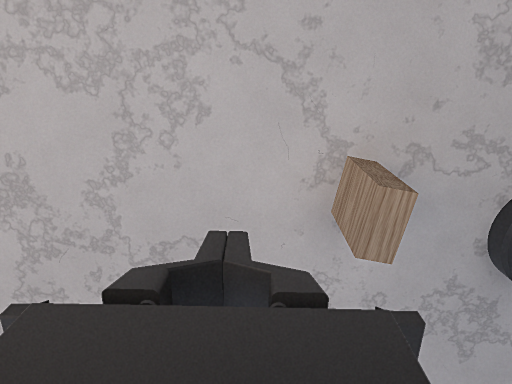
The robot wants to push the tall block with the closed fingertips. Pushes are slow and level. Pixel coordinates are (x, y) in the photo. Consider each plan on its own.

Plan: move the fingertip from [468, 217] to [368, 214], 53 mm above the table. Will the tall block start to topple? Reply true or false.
true

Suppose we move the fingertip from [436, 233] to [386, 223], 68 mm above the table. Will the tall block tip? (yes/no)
yes
